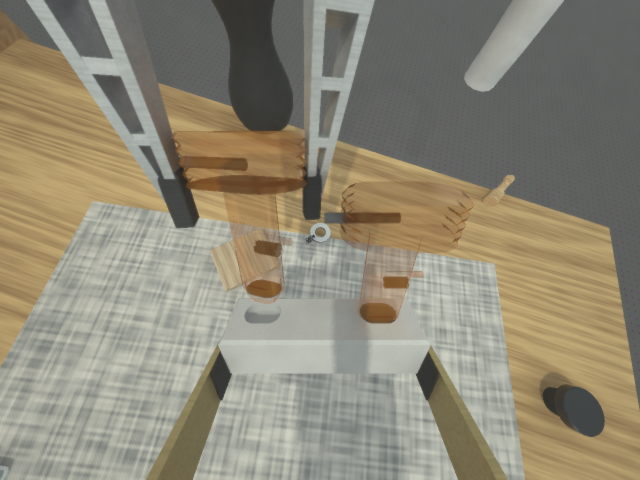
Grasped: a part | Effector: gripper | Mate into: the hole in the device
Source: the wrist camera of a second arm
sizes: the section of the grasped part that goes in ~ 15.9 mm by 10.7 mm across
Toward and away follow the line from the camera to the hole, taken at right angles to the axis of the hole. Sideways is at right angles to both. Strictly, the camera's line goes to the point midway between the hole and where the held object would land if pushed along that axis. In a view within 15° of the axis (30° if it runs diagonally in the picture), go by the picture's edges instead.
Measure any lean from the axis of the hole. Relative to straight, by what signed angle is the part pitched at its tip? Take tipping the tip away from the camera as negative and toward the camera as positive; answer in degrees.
+5°
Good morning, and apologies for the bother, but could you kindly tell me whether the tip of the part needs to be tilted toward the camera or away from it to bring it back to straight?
Away
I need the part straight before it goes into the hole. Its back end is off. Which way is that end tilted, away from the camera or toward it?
Away from the camera.
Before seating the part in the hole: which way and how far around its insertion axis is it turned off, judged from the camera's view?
clockwise 18°
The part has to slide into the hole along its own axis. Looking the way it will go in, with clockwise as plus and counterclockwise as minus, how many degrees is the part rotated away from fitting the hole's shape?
+18°
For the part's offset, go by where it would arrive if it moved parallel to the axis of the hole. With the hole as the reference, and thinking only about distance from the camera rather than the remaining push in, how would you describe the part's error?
Closer to the camera than the target
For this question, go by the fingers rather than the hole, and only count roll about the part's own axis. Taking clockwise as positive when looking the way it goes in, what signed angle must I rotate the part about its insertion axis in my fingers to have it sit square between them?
-31°
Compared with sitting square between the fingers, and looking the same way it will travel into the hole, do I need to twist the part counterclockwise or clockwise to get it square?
counterclockwise
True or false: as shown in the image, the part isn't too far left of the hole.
True
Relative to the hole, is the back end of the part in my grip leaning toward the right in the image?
Yes
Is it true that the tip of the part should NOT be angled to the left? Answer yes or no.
yes
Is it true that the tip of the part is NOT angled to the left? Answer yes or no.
no
